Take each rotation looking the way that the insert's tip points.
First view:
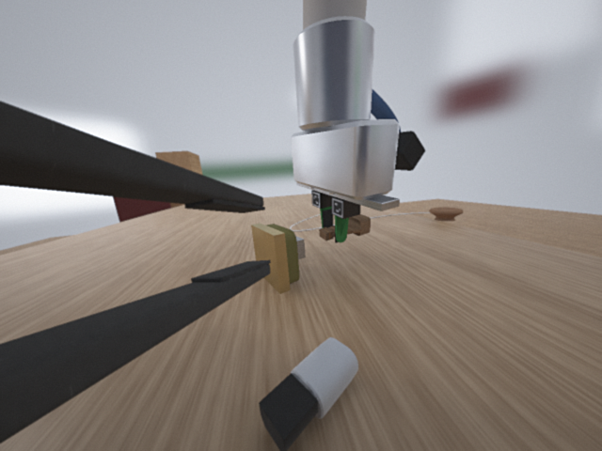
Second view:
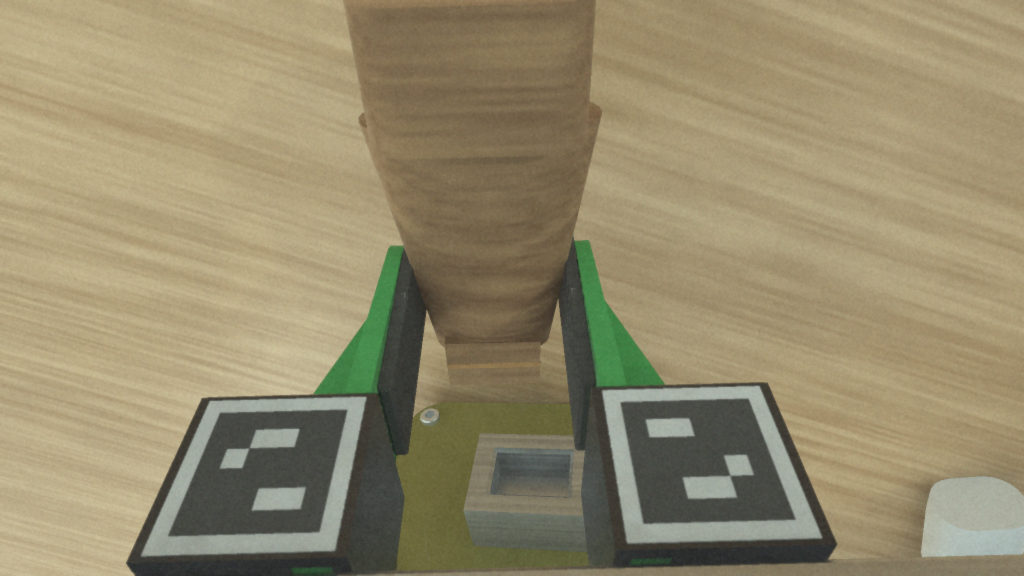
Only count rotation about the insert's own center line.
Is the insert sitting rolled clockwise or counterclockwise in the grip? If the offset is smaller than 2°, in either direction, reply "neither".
neither
